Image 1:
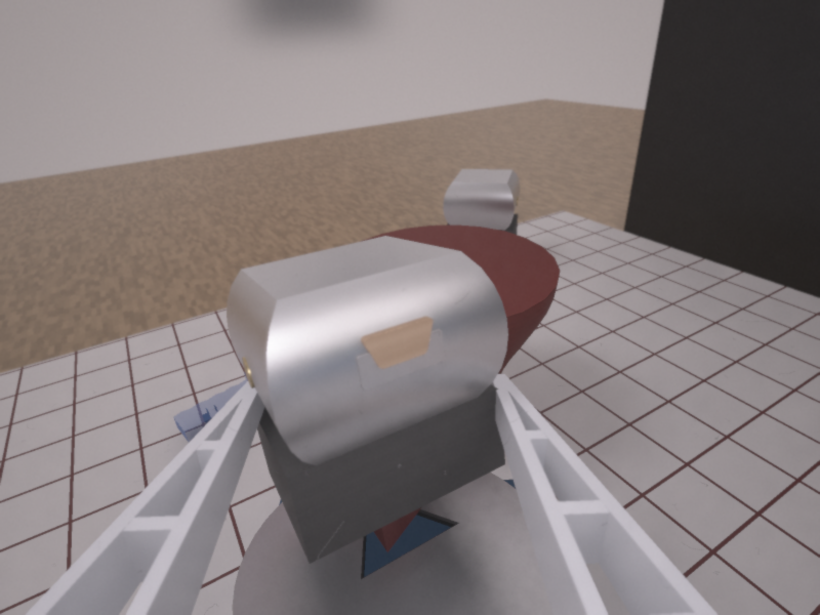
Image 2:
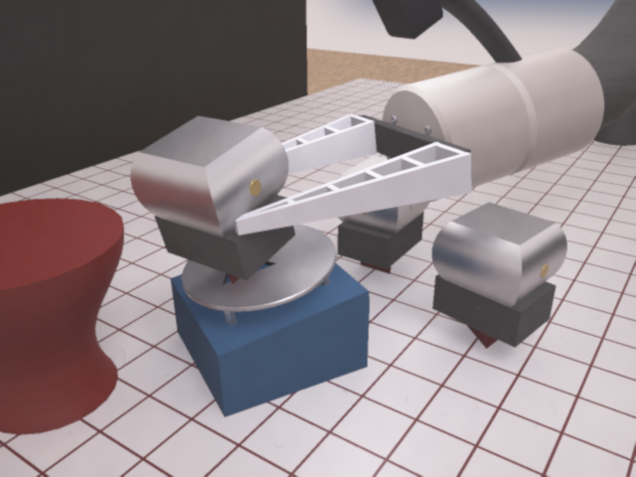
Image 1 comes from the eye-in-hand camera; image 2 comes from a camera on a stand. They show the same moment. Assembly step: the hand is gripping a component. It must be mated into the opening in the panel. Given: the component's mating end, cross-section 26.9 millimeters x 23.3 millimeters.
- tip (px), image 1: [391, 514]
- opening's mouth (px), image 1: [395, 527]
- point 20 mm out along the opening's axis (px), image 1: [390, 474]
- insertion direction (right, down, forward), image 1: [0.06, 0.93, 0.37]
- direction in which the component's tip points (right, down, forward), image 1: [0.14, 0.94, 0.31]
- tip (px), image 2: [238, 267]
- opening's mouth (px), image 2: [243, 266]
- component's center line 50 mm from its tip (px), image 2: [216, 191]
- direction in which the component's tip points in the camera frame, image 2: [0.15, 0.80, 0.58]
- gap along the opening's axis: 2 mm
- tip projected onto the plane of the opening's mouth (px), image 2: [238, 269]
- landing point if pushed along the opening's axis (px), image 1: [391, 518]
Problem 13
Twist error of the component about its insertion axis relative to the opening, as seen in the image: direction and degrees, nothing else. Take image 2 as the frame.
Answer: counterclockwise 26.5°
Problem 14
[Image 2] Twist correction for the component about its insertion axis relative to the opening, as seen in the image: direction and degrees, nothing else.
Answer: clockwise 26.5°
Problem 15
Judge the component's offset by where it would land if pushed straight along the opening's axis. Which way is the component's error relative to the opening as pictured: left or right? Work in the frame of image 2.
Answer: Left
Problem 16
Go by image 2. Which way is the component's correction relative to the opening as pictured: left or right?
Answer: Right
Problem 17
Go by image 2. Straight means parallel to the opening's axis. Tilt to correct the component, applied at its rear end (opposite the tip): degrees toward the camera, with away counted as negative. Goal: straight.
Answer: -5.2°
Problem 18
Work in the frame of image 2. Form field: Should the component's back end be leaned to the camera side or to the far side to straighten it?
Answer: The back end should be leaned 5.2° to the far side.
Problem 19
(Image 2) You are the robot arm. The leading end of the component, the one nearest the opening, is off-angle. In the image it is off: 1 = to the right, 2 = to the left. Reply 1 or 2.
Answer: 1
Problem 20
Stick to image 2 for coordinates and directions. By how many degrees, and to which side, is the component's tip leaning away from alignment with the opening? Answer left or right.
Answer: 2.2 degrees, right
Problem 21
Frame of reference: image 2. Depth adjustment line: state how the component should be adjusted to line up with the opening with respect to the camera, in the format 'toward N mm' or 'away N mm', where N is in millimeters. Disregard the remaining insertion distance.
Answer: away 2 mm
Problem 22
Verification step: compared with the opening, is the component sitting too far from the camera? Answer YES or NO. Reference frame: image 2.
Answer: NO
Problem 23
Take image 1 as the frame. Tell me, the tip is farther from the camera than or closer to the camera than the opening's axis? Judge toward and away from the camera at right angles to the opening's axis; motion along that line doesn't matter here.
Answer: farther
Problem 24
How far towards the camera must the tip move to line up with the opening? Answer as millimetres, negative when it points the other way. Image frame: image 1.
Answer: 4
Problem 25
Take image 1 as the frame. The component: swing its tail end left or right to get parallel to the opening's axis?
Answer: right
